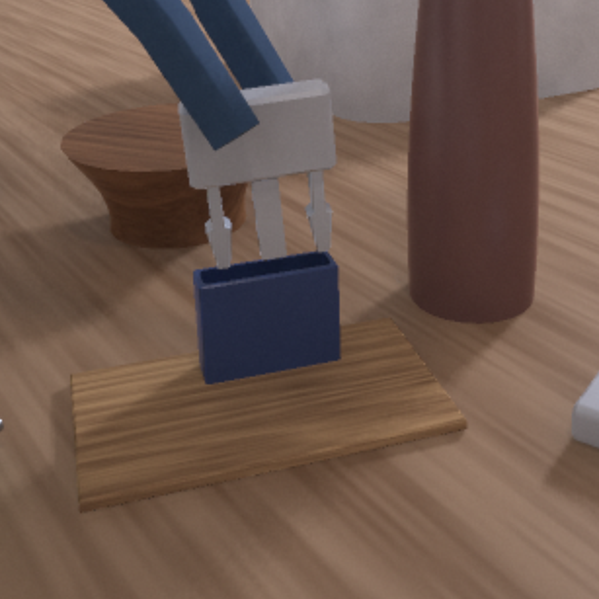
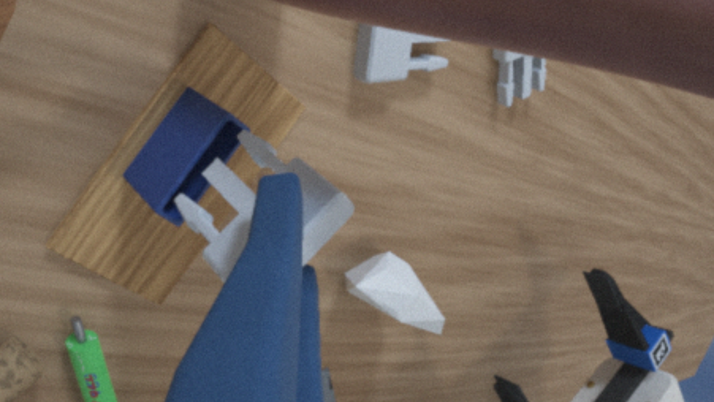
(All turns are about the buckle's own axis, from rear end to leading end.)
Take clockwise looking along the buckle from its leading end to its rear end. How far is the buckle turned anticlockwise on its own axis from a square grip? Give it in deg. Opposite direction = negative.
-30
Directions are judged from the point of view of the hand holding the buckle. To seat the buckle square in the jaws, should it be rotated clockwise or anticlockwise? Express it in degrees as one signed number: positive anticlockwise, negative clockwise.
-30
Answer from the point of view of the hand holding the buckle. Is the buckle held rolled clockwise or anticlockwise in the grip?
Anticlockwise
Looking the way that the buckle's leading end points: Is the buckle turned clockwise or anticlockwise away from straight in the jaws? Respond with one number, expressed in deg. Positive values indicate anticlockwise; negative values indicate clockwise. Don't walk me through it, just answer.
+30
